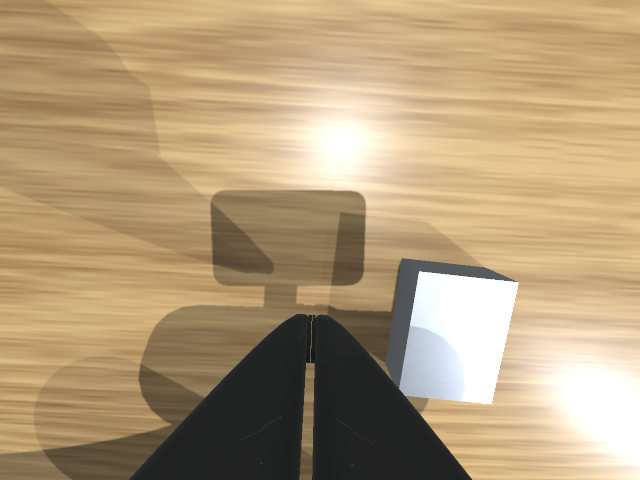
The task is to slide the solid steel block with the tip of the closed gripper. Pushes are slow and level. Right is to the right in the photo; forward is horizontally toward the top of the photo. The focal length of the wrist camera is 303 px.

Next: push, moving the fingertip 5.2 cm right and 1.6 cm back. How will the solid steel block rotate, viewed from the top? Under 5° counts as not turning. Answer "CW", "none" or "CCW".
CCW

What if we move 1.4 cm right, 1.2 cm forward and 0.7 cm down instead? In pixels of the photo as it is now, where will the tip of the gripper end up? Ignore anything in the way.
(345, 286)

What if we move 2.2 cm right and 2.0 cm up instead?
(375, 344)

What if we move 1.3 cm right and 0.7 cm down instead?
(342, 312)

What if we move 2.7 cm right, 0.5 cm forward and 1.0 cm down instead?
(374, 299)
